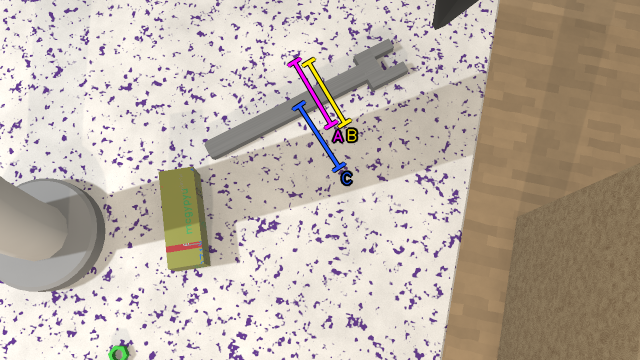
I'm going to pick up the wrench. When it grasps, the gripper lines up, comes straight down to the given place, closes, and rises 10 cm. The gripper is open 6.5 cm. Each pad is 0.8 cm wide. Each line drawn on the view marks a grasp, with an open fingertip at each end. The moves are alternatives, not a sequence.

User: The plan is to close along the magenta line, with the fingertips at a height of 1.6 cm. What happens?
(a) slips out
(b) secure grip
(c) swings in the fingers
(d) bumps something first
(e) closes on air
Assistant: e

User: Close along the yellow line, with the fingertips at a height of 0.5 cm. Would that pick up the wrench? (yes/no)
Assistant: yes

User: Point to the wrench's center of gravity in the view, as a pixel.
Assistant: (314, 98)
